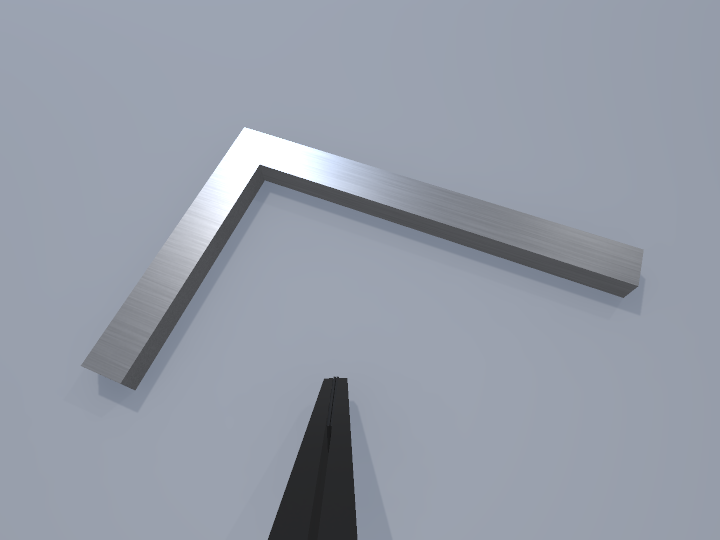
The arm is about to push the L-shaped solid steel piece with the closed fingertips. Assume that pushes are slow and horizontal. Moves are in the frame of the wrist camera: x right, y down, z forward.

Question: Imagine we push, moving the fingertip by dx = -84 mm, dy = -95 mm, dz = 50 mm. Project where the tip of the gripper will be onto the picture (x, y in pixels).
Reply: (152, 144)

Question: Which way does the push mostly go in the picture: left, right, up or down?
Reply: up

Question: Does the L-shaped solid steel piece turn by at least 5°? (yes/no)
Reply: yes
